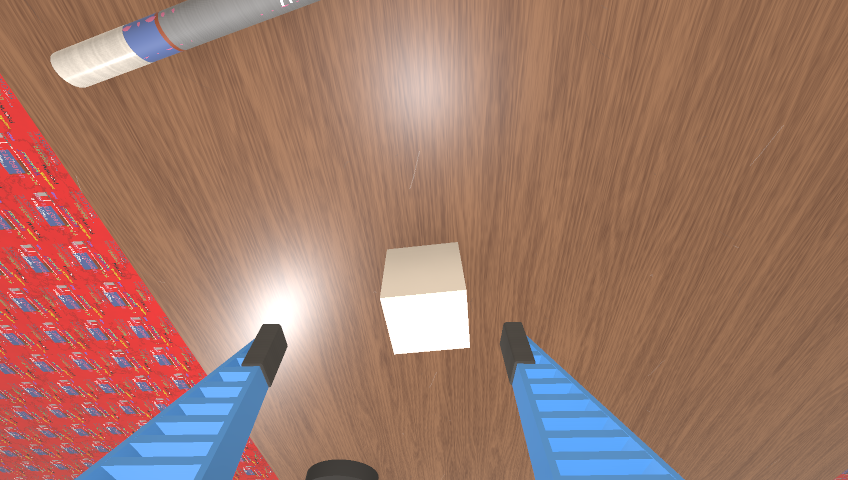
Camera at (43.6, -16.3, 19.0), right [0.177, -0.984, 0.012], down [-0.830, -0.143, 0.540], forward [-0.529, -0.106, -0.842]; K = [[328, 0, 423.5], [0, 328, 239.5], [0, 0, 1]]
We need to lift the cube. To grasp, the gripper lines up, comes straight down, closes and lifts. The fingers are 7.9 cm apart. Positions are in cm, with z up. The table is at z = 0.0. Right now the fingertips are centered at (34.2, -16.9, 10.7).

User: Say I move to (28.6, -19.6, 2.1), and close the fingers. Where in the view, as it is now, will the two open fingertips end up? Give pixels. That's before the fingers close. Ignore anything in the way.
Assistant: (372, 295) and (487, 294)

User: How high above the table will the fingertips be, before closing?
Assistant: 2.1 cm

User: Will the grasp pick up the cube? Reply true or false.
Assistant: true

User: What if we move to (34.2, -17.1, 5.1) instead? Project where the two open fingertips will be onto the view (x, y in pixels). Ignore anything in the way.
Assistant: (326, 249) and (481, 248)

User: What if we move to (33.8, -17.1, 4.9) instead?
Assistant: (327, 252) and (479, 251)

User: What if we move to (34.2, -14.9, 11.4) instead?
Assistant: (217, 344) and (449, 342)

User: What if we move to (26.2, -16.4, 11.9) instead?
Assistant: (271, 471) and (442, 468)

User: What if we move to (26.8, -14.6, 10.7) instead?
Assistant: (241, 434) and (408, 432)

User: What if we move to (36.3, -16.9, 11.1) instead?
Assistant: (277, 300) and (523, 298)

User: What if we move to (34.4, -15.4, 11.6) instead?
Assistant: (227, 345) and (464, 343)

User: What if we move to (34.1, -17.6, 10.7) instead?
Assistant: (302, 338) and (517, 336)
